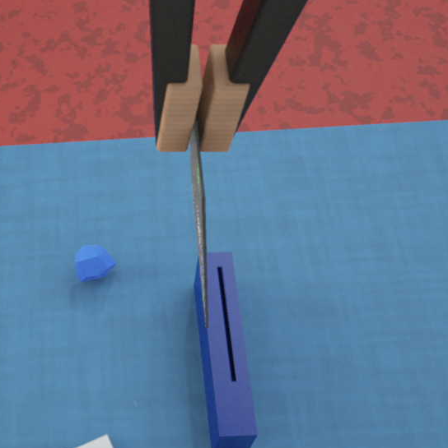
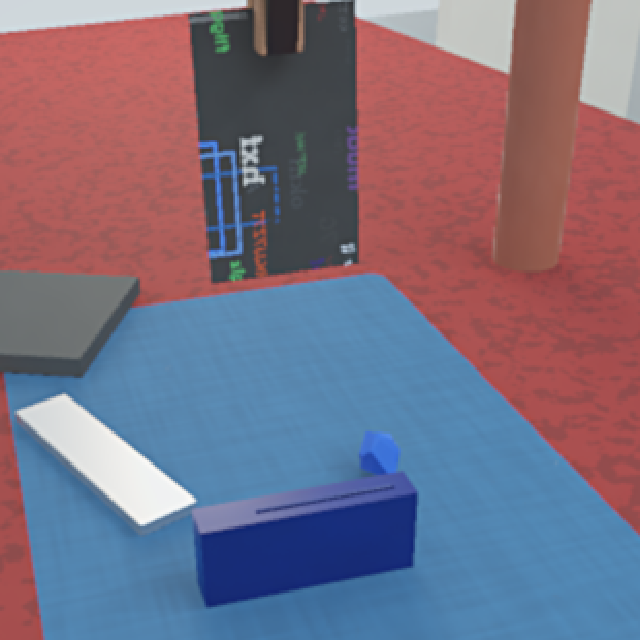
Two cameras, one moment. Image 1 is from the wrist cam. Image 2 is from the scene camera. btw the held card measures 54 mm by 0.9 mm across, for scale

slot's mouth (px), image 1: (226, 321)
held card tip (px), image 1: (199, 255)
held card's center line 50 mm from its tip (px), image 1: (196, 179)
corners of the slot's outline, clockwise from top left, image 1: (217, 267), (221, 267), (236, 379), (232, 379)
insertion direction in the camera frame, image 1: [0.07, 0.52, 0.85]
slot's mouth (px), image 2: (325, 499)
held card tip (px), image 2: (286, 273)
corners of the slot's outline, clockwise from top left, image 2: (257, 510), (391, 485), (392, 488), (258, 512)
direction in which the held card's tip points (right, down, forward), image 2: [0.06, 0.87, 0.48]
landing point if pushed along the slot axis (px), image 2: (289, 476)
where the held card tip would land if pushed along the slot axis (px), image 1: (186, 341)

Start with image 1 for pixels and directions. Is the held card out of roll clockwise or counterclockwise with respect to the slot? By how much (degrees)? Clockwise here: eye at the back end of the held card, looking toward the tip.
clockwise, 1°

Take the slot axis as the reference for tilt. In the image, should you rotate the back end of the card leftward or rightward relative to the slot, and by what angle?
Rightward, 5°

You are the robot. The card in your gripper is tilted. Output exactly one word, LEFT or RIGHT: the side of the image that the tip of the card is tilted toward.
RIGHT

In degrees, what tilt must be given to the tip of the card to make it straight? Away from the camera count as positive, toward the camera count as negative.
-2°

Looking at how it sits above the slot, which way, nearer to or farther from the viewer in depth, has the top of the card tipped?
Toward the viewer

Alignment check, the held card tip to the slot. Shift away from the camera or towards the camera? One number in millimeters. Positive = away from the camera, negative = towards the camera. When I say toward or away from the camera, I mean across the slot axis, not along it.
14.1
